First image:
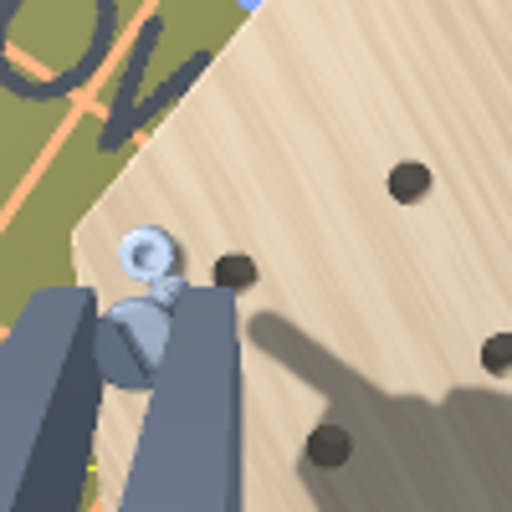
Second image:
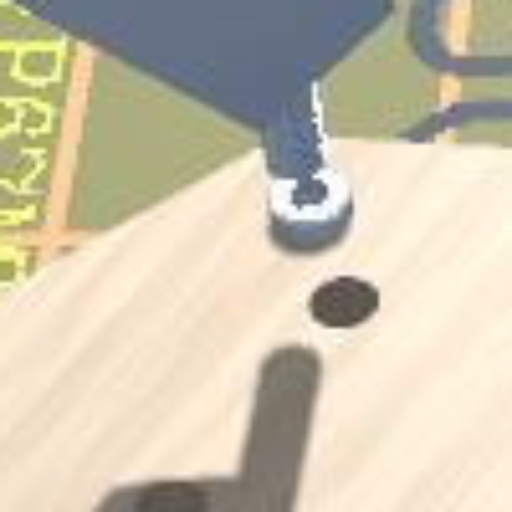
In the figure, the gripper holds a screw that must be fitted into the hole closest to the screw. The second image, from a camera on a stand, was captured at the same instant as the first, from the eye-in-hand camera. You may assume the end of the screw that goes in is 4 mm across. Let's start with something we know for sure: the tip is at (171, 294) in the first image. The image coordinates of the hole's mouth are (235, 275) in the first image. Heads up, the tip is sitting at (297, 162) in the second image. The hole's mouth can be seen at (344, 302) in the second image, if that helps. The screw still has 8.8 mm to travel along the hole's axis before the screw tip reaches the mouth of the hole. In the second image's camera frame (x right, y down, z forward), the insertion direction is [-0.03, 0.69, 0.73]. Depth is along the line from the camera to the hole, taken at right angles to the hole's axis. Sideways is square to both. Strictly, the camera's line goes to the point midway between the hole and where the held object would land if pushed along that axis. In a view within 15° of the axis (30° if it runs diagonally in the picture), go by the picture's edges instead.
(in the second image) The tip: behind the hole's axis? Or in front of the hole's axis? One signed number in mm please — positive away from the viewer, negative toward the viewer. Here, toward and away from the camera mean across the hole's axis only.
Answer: 4.4

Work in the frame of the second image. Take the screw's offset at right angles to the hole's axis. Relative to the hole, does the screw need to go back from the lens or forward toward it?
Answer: Forward toward the lens, 4.4 mm.
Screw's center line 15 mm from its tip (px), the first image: (141, 338)
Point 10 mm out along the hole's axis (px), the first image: (220, 301)
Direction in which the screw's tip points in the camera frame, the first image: [-0.02, -0.07, 1.00]
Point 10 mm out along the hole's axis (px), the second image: (324, 195)
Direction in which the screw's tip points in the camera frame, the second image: [-0.03, 0.69, 0.73]
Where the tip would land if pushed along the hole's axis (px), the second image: (314, 257)
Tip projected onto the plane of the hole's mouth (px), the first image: (187, 271)
